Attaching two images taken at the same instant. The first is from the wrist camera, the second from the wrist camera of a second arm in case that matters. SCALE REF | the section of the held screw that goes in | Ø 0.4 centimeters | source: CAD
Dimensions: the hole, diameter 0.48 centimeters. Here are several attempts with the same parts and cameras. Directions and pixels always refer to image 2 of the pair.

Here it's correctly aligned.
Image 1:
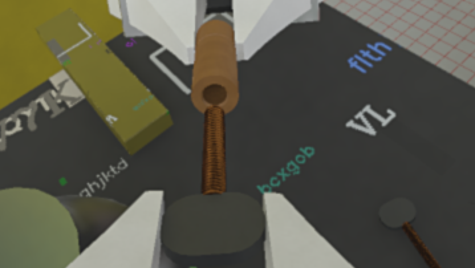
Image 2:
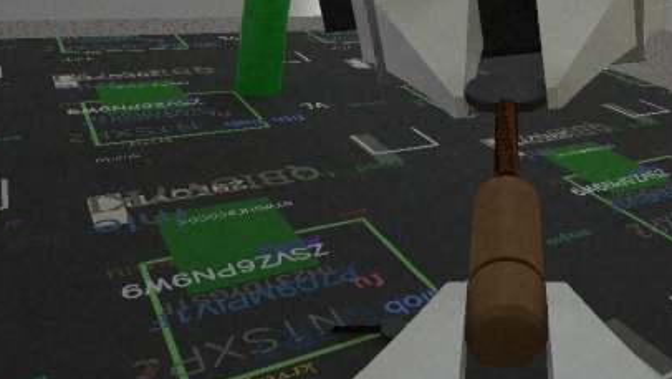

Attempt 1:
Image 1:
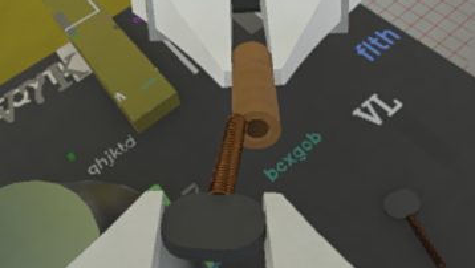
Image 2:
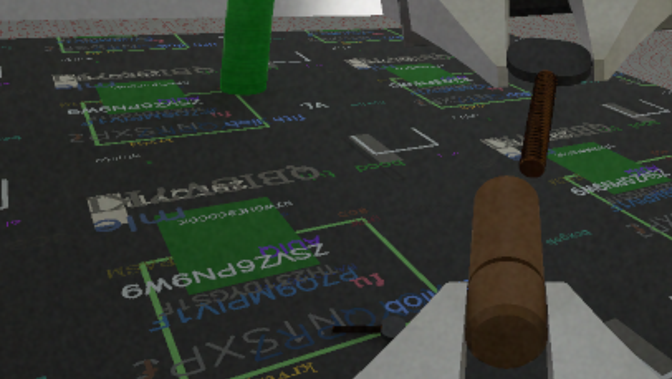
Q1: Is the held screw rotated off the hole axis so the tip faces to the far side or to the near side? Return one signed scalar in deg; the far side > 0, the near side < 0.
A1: +9

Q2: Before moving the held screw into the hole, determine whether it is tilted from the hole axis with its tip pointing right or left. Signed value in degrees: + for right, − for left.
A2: -9

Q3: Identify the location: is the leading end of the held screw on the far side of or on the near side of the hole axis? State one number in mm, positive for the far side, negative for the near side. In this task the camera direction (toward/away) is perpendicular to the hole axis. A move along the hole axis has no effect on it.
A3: -4.1

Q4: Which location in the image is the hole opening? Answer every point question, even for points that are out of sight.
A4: x=506, y=203

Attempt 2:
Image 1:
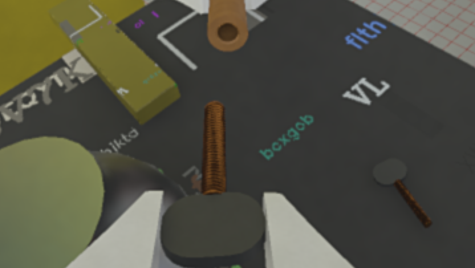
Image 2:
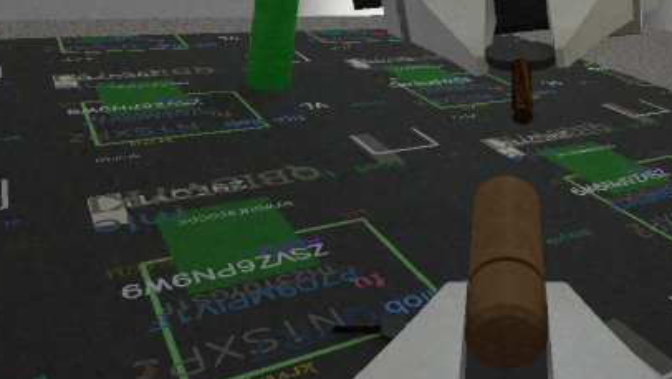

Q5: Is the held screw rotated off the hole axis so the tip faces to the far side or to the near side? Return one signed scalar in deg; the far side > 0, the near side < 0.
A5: -2

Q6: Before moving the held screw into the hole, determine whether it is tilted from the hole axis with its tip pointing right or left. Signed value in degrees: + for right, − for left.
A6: 0

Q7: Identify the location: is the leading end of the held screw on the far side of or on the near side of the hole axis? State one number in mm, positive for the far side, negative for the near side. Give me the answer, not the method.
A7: +1.5

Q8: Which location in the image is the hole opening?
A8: x=506, y=203

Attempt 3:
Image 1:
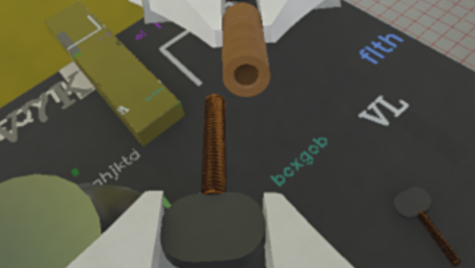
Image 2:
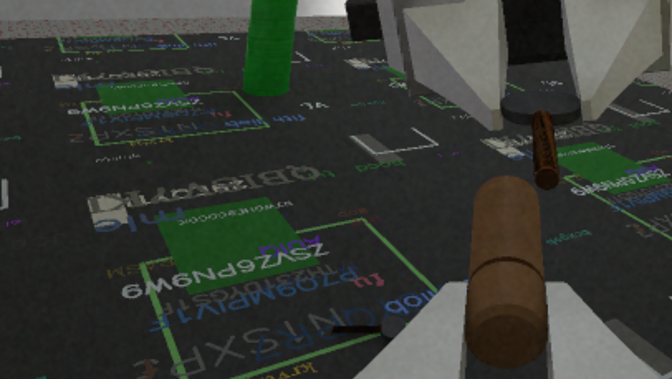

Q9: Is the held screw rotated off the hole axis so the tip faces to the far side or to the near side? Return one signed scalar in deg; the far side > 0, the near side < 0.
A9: -7

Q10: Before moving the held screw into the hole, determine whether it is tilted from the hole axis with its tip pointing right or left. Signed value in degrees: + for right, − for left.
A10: -1

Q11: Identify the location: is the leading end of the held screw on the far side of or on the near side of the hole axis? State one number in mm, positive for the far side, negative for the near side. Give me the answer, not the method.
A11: +0.9

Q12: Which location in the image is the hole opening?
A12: x=506, y=203

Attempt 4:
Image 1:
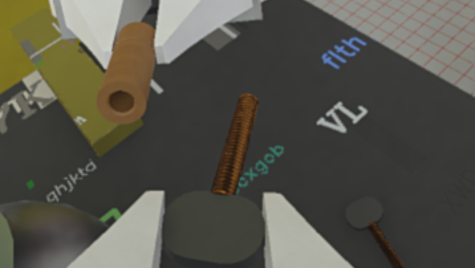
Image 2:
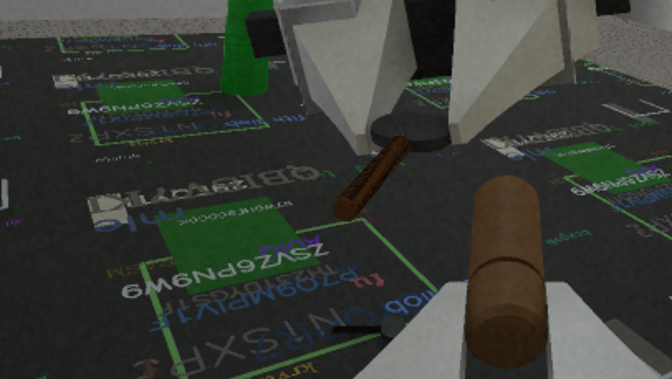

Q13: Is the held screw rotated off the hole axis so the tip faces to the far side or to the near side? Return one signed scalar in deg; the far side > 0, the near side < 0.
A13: -4

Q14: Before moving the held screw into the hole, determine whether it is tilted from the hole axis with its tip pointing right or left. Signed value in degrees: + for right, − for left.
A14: -16

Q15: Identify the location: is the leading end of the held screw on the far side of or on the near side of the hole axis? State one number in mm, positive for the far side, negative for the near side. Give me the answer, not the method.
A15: +6.0

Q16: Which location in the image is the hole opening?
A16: x=506, y=203

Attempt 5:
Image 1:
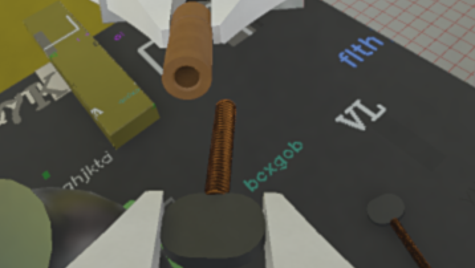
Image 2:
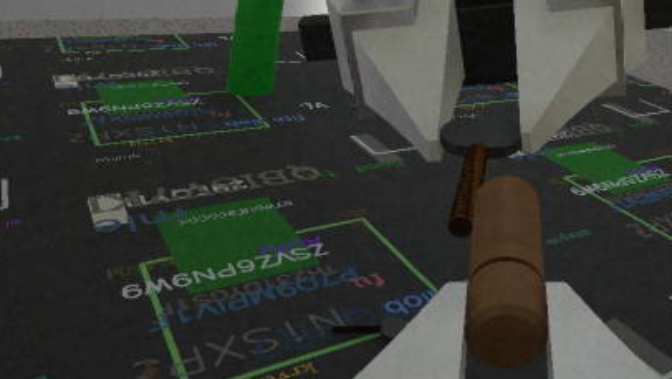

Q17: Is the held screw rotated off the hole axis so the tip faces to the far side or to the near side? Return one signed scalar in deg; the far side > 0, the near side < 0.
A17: -3

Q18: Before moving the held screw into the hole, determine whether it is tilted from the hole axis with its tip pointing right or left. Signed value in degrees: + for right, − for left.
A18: -5

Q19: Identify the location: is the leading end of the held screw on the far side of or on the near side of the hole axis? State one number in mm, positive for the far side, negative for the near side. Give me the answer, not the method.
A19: +6.0

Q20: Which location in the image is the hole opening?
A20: x=506, y=203
